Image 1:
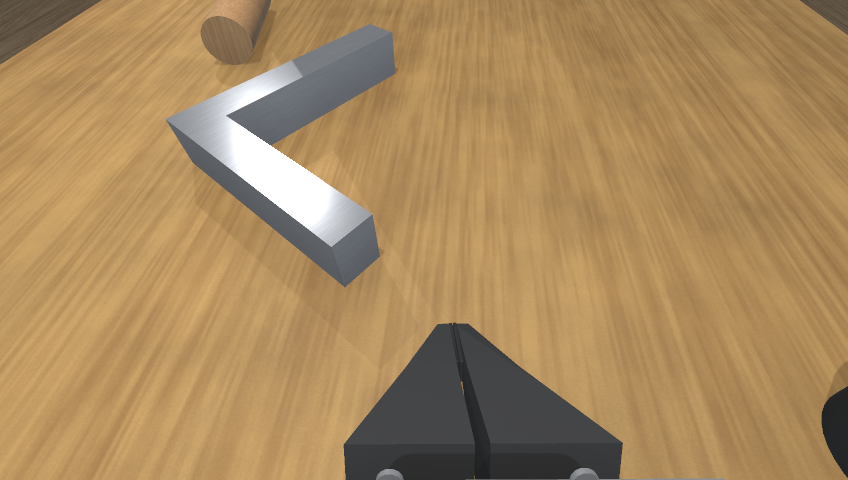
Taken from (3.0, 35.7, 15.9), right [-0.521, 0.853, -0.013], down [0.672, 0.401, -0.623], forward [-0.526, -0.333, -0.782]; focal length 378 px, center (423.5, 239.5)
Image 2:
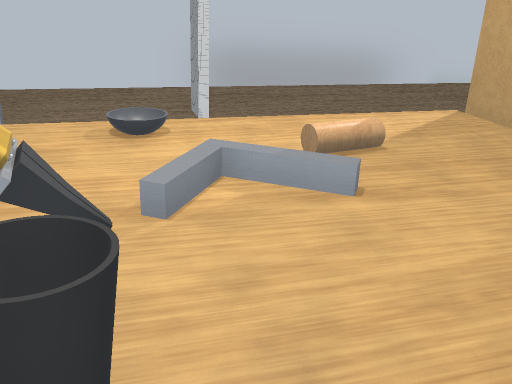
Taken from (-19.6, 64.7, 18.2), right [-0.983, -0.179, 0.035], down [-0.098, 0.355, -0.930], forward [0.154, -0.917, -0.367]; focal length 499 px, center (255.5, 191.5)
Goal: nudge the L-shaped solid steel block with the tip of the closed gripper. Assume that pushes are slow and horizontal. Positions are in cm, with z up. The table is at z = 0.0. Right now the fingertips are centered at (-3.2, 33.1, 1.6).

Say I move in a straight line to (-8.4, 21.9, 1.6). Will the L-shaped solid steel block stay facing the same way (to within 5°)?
Yes.
